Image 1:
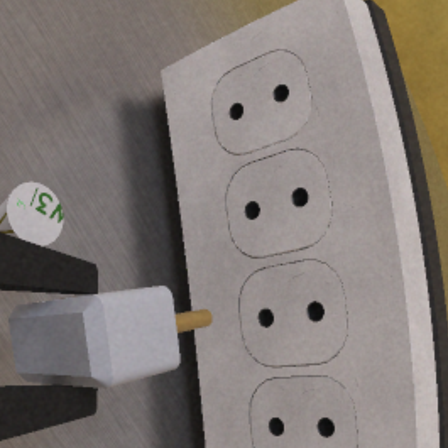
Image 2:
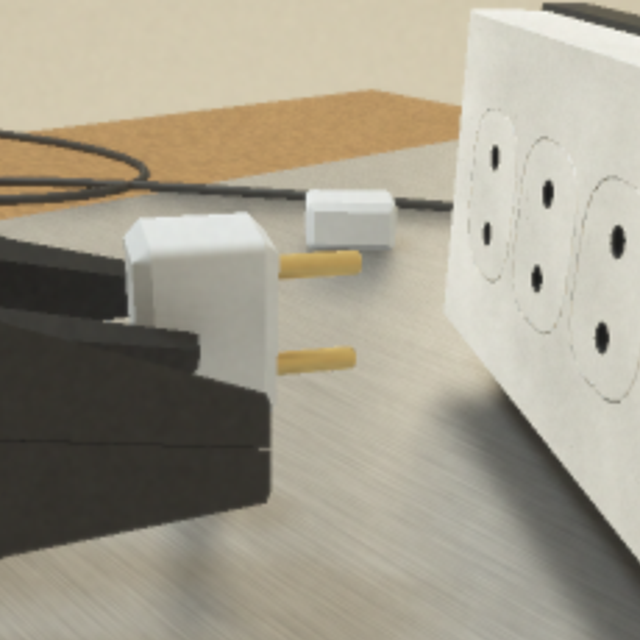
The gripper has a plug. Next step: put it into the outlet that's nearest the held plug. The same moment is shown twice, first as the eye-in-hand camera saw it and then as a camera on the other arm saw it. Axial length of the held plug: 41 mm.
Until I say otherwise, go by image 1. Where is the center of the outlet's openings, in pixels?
(289,314)

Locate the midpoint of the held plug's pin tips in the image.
(179,318)

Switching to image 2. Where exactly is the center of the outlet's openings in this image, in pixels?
(609,291)

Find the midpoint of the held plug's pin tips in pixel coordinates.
(356,310)

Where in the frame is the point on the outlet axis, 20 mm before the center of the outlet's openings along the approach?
(508,294)

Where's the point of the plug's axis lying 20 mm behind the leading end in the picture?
(250,318)

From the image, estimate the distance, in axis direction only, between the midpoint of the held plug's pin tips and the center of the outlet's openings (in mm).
48.8

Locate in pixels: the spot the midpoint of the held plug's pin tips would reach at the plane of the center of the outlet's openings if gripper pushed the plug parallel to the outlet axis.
(605,302)

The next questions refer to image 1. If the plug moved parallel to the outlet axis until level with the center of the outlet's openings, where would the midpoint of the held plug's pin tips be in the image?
(282,312)

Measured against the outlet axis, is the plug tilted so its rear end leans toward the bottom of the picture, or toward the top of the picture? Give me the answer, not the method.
down

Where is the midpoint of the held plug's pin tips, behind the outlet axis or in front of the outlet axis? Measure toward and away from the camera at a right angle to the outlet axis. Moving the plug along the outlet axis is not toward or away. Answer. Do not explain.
behind

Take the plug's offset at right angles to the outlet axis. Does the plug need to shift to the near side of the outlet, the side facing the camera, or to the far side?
near

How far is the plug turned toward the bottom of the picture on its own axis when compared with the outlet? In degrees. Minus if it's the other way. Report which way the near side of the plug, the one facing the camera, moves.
3.8

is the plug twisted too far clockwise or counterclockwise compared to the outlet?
clockwise
